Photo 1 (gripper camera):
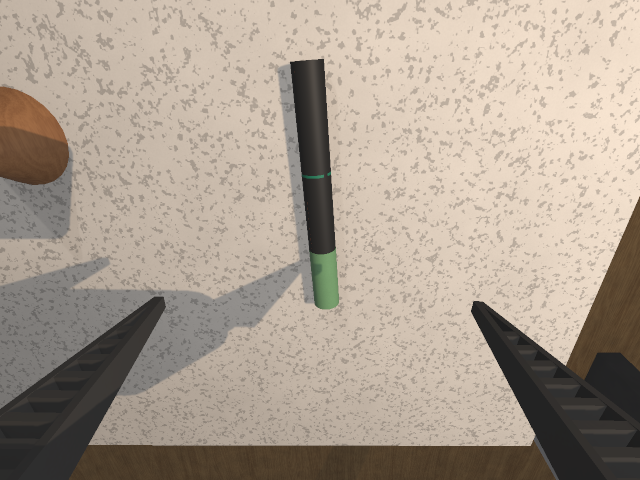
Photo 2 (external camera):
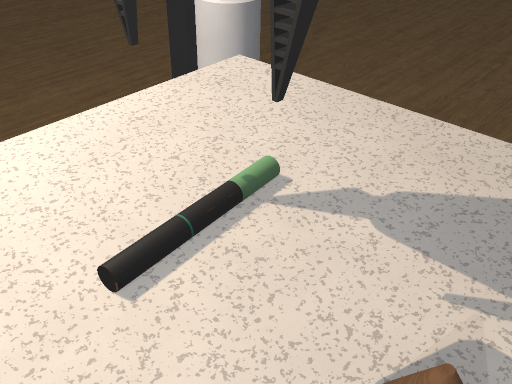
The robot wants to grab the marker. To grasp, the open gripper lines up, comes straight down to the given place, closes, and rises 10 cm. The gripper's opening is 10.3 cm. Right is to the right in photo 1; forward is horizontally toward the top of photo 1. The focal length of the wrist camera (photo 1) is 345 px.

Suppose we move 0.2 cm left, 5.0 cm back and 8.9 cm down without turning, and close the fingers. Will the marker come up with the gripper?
Yes

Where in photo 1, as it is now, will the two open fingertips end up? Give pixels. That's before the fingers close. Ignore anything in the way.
[235, 279] and [399, 281]

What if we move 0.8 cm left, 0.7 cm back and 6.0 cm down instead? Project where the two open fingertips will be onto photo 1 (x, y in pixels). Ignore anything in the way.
[200, 238] and [406, 241]

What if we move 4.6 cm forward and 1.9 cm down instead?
[159, 152] and [477, 156]
